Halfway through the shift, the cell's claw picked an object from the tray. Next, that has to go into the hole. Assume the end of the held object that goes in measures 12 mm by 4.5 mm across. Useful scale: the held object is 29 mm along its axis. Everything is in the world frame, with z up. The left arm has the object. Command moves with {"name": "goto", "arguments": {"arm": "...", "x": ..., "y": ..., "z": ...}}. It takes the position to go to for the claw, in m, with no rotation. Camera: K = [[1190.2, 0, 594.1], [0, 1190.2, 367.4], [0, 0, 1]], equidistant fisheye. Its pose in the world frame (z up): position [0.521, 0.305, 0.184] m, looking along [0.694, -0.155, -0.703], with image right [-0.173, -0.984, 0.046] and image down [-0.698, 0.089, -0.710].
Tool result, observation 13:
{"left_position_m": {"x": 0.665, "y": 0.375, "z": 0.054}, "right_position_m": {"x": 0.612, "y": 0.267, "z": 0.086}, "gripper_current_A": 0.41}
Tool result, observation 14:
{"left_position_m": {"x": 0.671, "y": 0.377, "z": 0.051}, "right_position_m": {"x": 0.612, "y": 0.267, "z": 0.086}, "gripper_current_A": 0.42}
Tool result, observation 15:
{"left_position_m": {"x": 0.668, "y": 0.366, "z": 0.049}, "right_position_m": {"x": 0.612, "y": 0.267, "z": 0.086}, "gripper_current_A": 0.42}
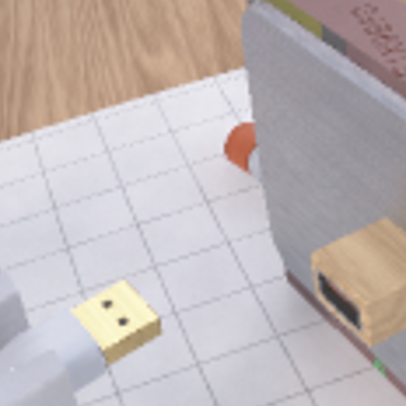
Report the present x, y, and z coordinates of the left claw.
{"x": 0.668, "y": 0.366, "z": 0.049}

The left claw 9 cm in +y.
{"name": "goto", "arguments": {"arm": "left", "x": 0.668, "y": 0.456, "z": 0.049}}

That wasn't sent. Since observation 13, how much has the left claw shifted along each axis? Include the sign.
{"x": 0.003, "y": -0.009, "z": -0.005}
